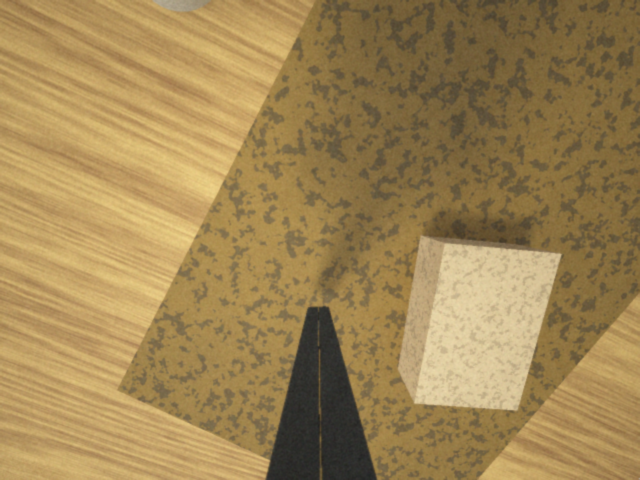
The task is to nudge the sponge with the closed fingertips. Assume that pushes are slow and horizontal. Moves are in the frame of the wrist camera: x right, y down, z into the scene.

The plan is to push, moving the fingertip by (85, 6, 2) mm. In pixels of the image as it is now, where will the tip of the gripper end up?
(462, 318)

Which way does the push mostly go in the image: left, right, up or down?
right

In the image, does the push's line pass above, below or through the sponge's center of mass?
Through it

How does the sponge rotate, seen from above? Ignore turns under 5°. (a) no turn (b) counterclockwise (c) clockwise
a

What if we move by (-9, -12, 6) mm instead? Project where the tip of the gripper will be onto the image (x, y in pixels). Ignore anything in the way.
(304, 286)
